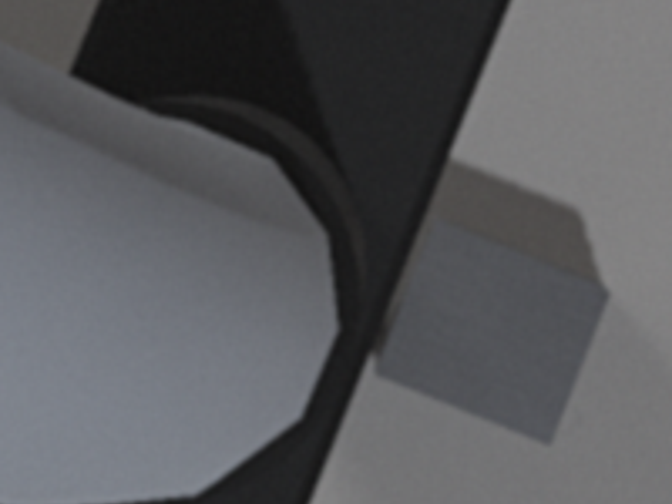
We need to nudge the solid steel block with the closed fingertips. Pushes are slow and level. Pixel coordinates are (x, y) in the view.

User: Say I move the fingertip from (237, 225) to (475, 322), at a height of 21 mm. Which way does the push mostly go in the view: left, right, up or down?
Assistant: right

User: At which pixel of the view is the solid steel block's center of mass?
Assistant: (490, 326)

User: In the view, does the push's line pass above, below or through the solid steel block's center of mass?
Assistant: Through it

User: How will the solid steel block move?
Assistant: It slides along with almost no turn.
